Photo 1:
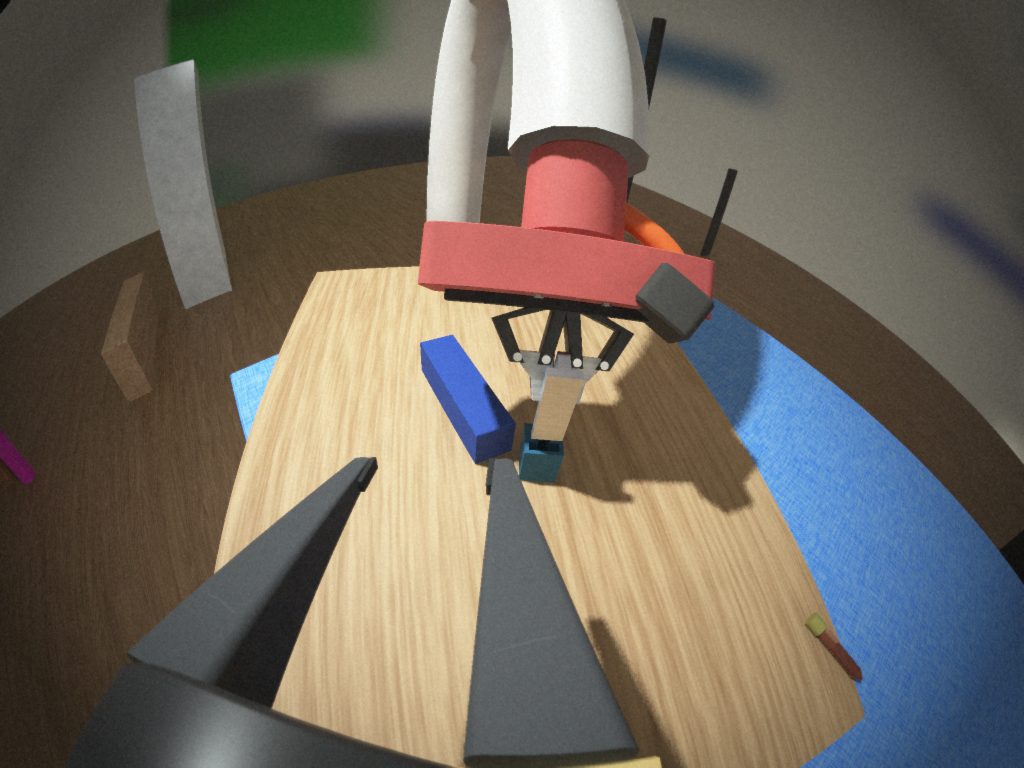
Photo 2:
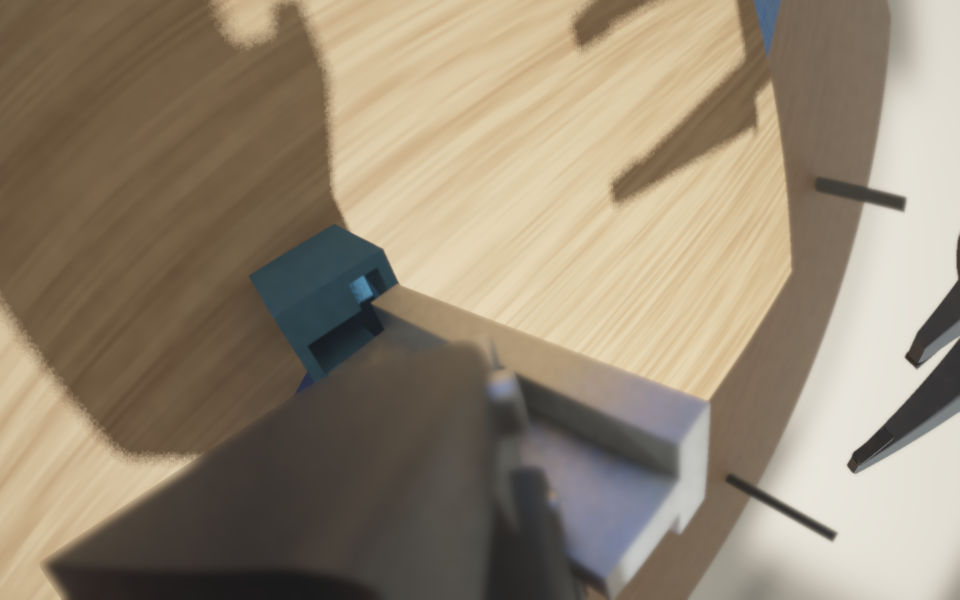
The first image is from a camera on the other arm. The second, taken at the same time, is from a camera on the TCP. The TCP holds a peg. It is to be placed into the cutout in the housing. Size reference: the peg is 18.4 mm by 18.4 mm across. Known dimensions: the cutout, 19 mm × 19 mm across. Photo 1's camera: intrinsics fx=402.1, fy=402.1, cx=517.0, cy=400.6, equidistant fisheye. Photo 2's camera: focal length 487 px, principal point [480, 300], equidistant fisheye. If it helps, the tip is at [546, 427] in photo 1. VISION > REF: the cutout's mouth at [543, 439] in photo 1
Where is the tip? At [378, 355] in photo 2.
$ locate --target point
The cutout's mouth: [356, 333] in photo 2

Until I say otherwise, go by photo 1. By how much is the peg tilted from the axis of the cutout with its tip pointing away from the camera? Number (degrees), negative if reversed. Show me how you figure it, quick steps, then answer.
If it were straight, the peg would be seen about 43° from end-on
It's seen about 36° from end-on
Its back end leans 43 - 36 = 7° closer to the camera, so its tip points farther from the camera
=> 7
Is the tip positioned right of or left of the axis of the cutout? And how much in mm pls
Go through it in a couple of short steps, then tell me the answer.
Tip at [546, 427], cutout at [543, 439]
Gap along the axis ≈ 10.9 mm
Pushed straight in, it lands at [543, 438]
Its miss has a component of 0.1 px left
Scale that way ≈ 1.6 px/mm
Offset = 0.1 / 1.6 = 0.1 mm
=> 0.1 mm left
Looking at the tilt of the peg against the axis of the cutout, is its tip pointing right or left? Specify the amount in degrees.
1° left
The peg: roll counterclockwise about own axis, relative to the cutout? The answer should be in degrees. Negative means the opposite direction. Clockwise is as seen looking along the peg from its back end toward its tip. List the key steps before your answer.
Across its tip, its midline runs from [531, 425] to [561, 428]
Matched to the cutout, that would run from [531, 425] to [561, 428]
So it's rolled about 0°
=> 0
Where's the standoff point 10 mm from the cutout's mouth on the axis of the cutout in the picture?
[546, 428]
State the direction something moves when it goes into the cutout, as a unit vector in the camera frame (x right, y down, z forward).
[-0.11, 0.71, 0.70]
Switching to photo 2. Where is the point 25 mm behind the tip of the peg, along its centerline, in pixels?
[469, 412]
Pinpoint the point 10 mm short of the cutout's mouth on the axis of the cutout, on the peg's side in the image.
[377, 352]
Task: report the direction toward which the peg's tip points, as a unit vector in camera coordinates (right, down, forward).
[-0.66, -0.23, 0.72]
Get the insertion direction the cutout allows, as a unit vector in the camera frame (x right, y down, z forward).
[-0.57, -0.29, 0.77]
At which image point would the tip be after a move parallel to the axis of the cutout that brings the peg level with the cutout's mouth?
[355, 333]
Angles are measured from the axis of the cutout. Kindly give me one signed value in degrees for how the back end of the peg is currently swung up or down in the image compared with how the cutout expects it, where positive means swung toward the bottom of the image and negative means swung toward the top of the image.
-2°
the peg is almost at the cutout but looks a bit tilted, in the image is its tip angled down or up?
its tip is angled down.
